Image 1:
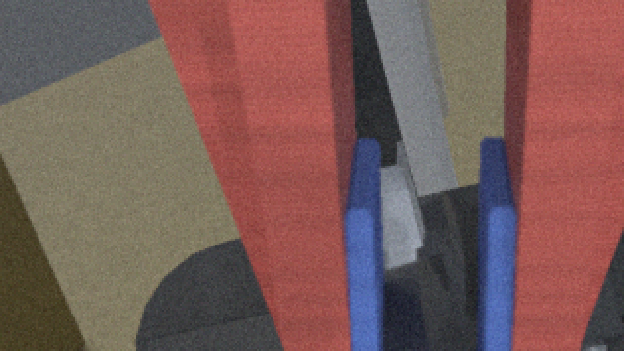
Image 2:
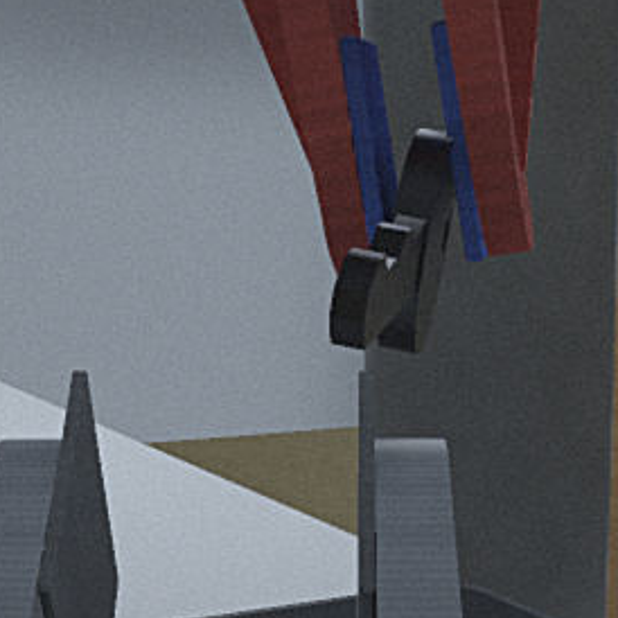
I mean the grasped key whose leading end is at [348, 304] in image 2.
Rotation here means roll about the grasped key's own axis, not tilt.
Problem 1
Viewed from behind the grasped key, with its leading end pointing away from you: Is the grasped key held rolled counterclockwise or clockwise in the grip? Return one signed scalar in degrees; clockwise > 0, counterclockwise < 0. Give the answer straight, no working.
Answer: -19
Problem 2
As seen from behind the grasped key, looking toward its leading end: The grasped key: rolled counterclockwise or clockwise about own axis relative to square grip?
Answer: Counterclockwise
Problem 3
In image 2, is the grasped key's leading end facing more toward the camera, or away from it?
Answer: Toward
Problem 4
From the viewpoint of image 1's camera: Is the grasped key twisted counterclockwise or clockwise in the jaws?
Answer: Counterclockwise
